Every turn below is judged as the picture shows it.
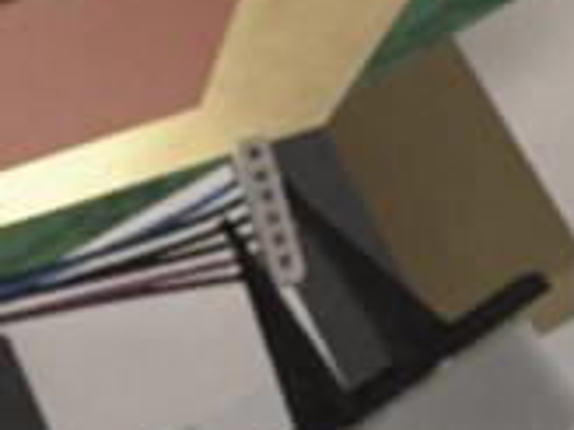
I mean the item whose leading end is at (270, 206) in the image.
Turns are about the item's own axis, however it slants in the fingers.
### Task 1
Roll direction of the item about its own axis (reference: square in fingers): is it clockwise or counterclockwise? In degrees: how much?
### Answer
19° clockwise
